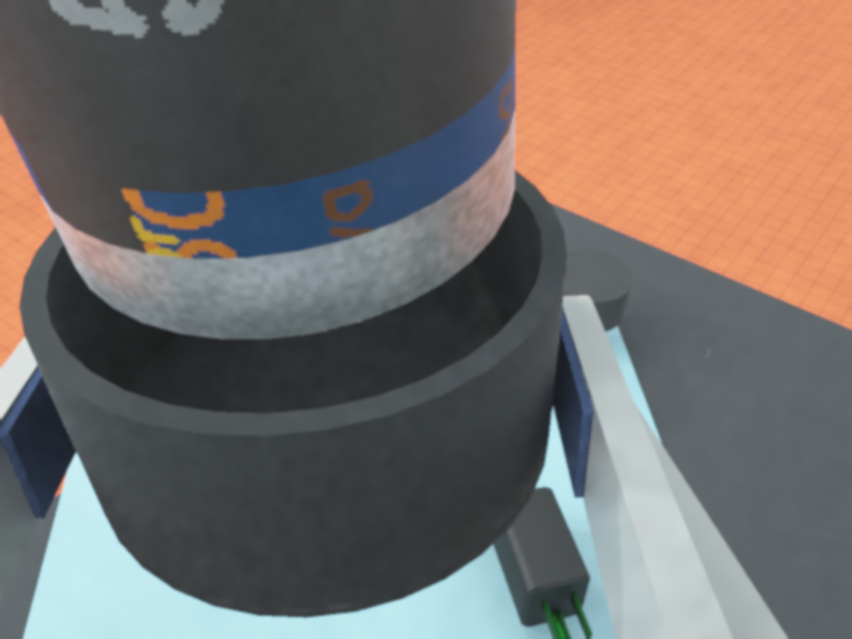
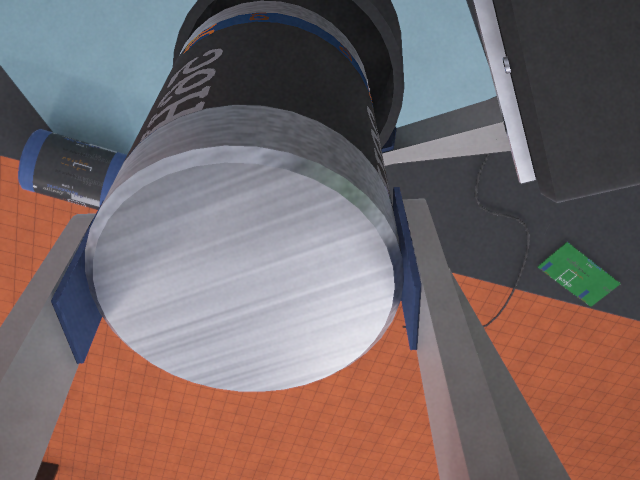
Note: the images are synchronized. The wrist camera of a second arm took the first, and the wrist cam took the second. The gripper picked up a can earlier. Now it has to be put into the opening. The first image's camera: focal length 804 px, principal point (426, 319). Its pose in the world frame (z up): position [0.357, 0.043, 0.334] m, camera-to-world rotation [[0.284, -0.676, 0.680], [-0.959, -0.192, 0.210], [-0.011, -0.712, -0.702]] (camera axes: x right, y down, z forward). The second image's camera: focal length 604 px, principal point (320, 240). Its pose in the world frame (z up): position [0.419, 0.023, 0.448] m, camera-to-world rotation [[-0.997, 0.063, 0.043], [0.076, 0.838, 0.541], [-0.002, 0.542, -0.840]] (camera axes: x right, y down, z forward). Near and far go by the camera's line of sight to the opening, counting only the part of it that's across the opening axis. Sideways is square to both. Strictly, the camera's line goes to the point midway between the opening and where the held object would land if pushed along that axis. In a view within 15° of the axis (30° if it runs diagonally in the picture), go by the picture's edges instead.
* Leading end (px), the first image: (296, 194)
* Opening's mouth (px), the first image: (300, 240)
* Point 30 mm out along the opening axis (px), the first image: (266, 18)
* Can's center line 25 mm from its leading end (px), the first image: (257, 17)
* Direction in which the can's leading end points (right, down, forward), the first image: [0.07, 0.72, 0.69]
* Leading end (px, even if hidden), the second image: (271, 100)
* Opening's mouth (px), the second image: (287, 88)
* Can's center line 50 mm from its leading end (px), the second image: (260, 183)
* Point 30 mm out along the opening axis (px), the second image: (272, 130)
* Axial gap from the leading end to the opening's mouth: 4 mm
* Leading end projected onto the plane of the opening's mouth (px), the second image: (273, 94)
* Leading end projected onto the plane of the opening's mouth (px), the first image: (300, 221)
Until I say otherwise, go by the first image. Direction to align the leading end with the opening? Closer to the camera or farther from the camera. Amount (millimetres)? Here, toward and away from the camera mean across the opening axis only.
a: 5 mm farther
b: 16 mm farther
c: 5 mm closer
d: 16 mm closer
c
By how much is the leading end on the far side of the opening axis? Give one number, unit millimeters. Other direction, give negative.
5
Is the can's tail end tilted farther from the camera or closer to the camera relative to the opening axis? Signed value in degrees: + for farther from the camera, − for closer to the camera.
-5
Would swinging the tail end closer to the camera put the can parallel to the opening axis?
No
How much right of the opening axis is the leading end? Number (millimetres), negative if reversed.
0
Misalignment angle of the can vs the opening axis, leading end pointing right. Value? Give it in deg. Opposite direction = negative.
3
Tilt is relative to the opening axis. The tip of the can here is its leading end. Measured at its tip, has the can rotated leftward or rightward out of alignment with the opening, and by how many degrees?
Rightward, 3°
